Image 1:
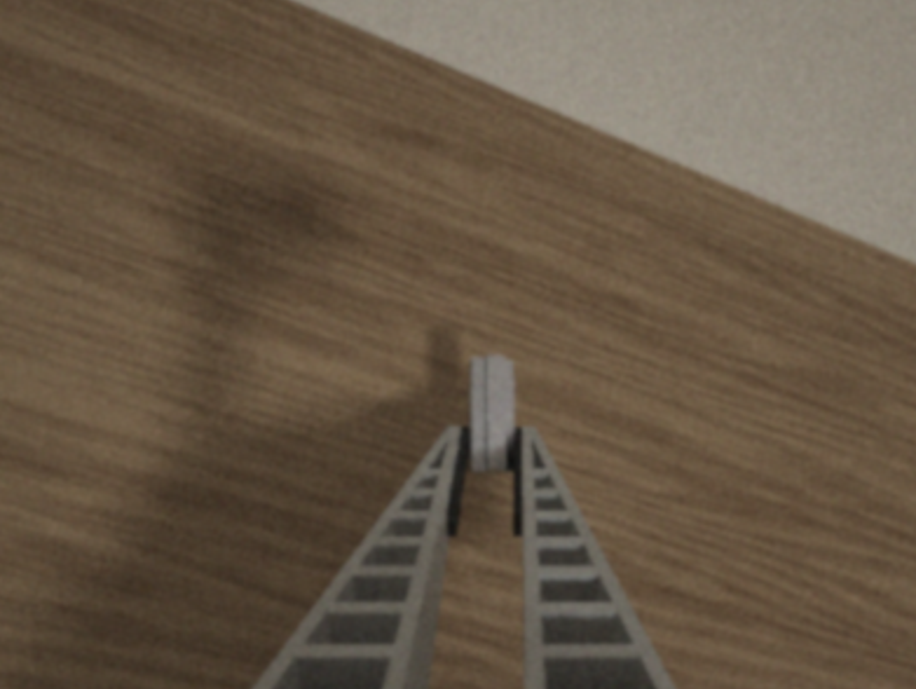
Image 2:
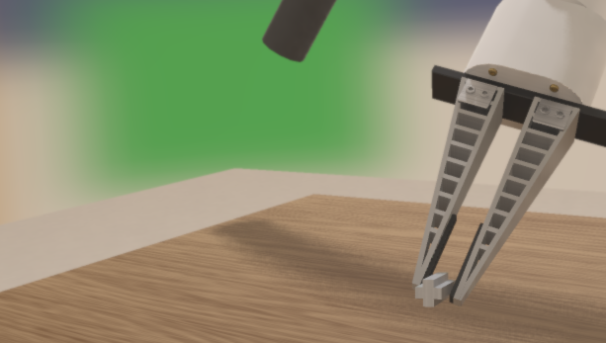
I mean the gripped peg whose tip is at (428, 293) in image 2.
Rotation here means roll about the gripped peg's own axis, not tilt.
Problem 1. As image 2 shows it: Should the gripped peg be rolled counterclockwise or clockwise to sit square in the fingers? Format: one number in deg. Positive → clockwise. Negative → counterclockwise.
17
